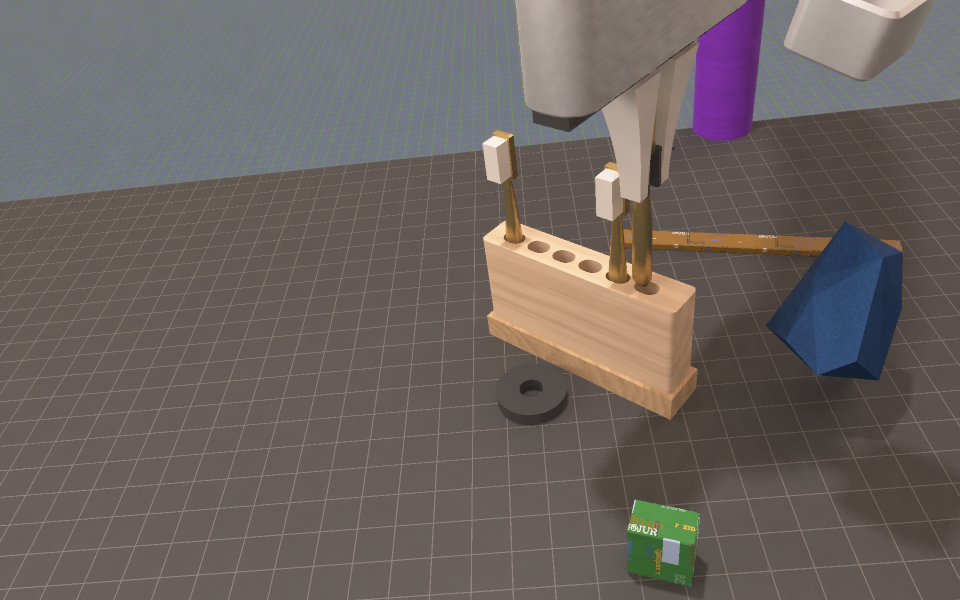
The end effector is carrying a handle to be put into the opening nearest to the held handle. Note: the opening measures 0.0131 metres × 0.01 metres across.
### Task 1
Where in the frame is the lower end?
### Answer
(642, 283)
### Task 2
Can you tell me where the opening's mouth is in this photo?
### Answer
(646, 287)
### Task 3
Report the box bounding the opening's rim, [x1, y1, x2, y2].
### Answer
[634, 280, 659, 294]
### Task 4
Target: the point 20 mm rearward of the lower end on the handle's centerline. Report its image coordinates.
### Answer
(642, 251)
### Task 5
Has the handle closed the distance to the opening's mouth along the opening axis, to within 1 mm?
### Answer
Yes
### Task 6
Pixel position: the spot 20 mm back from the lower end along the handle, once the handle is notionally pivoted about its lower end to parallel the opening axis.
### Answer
(642, 251)
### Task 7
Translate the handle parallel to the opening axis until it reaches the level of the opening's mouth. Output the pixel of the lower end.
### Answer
(642, 284)
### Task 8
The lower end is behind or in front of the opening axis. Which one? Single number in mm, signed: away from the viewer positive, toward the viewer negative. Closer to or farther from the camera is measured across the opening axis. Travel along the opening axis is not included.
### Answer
2.7
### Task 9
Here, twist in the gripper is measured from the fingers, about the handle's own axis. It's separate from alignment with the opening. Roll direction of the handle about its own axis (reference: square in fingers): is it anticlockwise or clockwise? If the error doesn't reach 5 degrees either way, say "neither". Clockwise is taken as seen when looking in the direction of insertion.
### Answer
neither
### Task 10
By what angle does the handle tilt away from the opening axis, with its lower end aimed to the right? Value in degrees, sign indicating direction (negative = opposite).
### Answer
0.6
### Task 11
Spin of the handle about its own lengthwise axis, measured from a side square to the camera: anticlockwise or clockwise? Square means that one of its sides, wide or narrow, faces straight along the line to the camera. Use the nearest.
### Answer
Clockwise
